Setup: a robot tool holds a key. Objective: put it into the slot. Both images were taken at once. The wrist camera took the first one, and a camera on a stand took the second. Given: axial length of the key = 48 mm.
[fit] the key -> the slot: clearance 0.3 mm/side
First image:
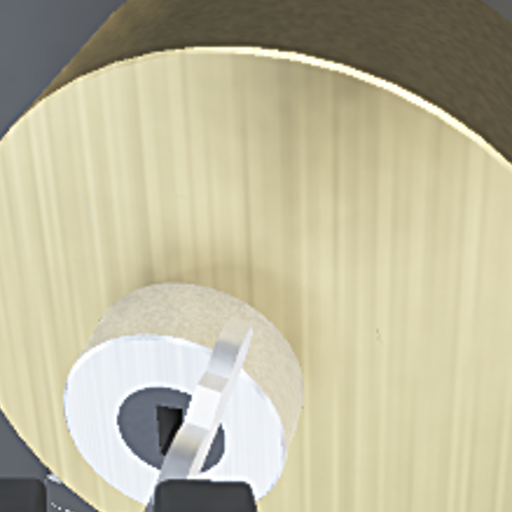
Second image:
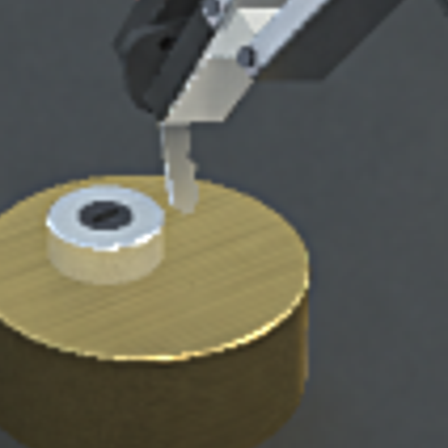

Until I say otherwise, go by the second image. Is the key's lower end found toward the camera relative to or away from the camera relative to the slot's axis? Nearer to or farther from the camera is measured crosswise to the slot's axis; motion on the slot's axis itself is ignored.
away
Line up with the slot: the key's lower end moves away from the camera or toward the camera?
toward
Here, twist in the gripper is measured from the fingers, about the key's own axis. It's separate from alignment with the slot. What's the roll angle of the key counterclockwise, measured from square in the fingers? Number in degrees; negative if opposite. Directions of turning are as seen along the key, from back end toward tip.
-2
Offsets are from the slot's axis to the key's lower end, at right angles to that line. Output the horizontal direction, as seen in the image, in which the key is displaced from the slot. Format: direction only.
right
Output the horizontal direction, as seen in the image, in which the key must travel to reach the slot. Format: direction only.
left
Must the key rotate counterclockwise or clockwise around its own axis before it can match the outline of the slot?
counterclockwise
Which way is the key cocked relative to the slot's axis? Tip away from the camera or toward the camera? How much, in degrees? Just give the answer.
1° away
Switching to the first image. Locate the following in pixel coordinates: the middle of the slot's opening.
(171, 431)
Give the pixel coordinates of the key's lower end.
(241, 327)
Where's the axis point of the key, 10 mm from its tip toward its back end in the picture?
(210, 398)
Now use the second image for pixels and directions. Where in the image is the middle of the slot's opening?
(105, 215)
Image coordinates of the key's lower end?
(186, 210)
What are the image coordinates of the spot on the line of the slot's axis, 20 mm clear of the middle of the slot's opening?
(105, 139)
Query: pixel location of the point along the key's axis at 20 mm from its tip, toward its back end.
(176, 136)
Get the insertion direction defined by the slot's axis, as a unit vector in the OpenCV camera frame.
[-0.02, 0.80, 0.60]
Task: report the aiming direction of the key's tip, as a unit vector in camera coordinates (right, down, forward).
[0.10, 0.78, 0.61]
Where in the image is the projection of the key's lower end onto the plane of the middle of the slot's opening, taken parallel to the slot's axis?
(186, 211)
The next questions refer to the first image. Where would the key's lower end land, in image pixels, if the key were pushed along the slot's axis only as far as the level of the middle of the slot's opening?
(242, 325)
